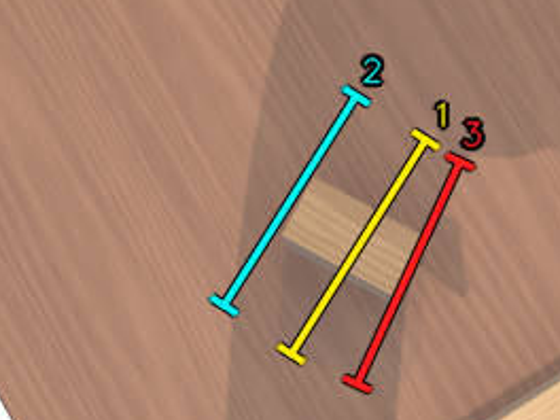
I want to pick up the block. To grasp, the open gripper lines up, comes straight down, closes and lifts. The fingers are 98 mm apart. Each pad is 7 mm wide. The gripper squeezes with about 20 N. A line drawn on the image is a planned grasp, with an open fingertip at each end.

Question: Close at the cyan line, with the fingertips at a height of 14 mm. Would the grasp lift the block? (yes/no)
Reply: no
